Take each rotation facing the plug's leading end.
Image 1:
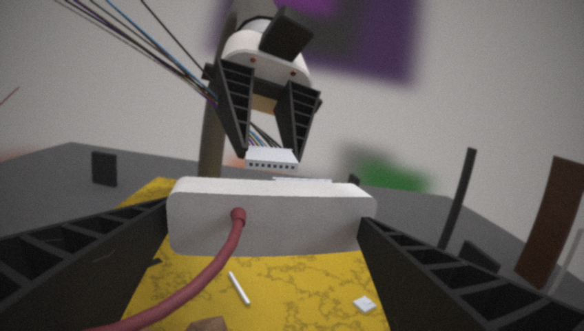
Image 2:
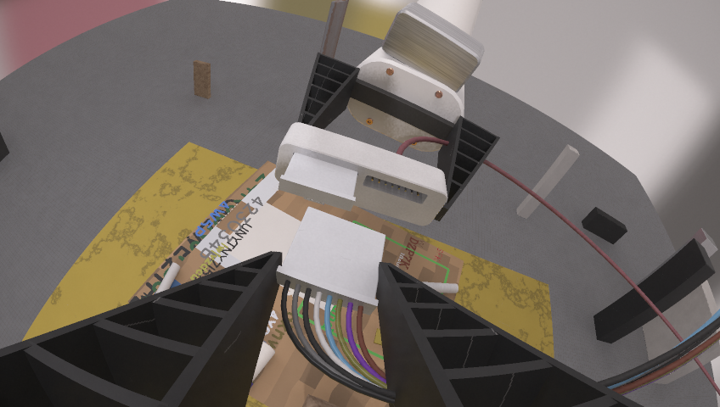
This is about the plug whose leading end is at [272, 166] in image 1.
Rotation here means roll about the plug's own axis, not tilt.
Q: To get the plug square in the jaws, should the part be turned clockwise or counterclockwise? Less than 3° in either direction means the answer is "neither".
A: Clockwise

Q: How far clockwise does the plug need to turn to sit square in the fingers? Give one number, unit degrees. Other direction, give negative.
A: +11
